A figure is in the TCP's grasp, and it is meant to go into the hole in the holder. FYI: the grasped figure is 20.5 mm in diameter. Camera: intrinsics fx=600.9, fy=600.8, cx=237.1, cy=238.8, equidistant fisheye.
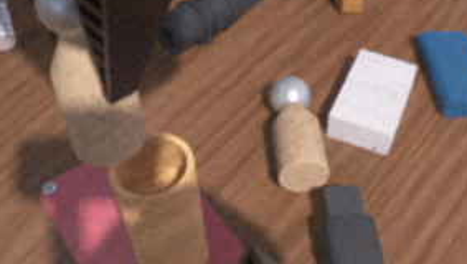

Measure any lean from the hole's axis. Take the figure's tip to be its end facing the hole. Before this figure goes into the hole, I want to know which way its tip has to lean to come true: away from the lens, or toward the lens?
Away from the lens
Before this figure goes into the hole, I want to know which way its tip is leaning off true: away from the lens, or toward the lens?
Toward the lens
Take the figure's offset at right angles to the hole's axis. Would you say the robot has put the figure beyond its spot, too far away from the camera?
No
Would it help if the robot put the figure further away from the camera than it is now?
Yes
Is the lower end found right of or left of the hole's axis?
left
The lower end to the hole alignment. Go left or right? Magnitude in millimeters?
right, 9.6 mm
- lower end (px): [109, 141]
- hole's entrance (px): [150, 165]
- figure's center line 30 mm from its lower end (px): [87, 52]
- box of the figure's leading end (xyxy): [75, 118, 144, 166]
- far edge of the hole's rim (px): [142, 139]
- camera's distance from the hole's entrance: 18.6 cm
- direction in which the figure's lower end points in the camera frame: [0.04, 0.61, 0.79]
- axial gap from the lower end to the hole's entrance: 20.3 mm
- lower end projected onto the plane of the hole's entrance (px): [123, 185]
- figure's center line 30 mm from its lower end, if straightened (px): [85, 60]
